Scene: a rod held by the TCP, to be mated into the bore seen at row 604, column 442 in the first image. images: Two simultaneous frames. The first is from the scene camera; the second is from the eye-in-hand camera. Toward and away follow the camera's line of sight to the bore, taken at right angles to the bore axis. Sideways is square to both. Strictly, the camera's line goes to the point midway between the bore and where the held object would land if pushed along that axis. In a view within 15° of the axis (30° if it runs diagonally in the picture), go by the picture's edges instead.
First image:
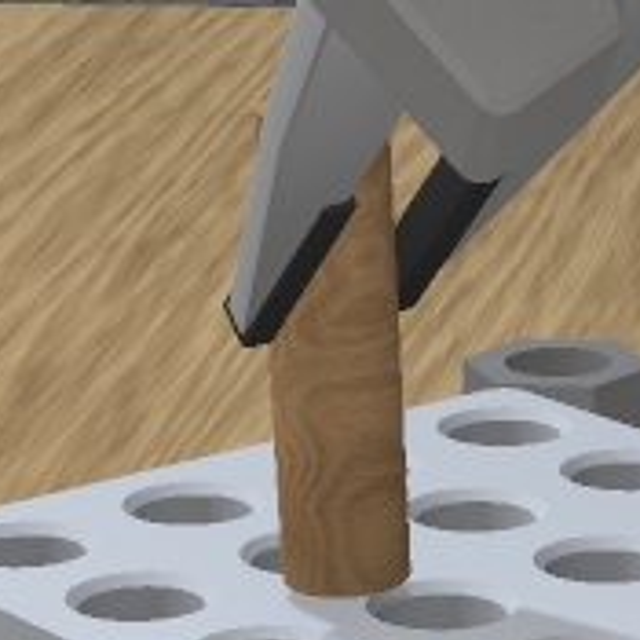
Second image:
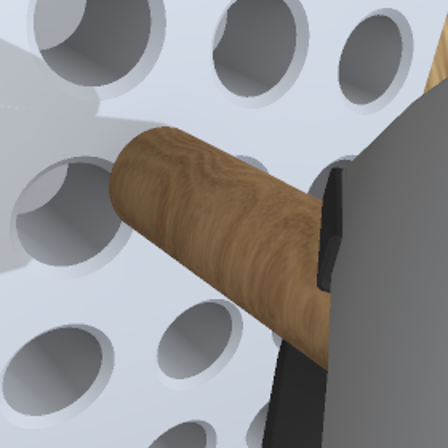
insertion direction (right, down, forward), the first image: [0.03, 0.91, 0.42]
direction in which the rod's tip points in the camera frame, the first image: [0.06, 0.89, 0.44]
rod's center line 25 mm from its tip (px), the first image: (338, 433)
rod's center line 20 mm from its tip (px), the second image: (217, 215)
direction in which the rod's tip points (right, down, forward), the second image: [-0.66, -0.39, 0.64]
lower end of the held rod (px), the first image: (346, 575)
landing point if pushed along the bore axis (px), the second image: (150, 173)
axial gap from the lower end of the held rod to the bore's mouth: 3.4 mm

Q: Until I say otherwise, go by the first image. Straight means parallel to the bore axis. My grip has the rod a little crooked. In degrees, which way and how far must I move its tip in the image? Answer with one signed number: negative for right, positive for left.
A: 2°

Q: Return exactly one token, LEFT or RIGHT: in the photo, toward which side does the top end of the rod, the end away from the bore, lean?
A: LEFT
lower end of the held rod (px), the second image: (159, 180)

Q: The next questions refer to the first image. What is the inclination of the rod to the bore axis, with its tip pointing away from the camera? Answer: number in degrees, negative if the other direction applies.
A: +2

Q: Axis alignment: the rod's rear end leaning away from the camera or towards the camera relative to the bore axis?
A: towards

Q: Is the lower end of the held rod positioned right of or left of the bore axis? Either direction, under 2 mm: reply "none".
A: left

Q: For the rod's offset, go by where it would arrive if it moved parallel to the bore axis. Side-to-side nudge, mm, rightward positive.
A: 16.1 mm
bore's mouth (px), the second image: (77, 220)

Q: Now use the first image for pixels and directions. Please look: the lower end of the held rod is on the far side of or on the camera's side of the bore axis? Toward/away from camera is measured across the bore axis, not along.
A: far side

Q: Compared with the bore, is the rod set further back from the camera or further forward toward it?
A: Further back
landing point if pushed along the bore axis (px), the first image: (347, 594)
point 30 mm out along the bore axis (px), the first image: (441, 431)
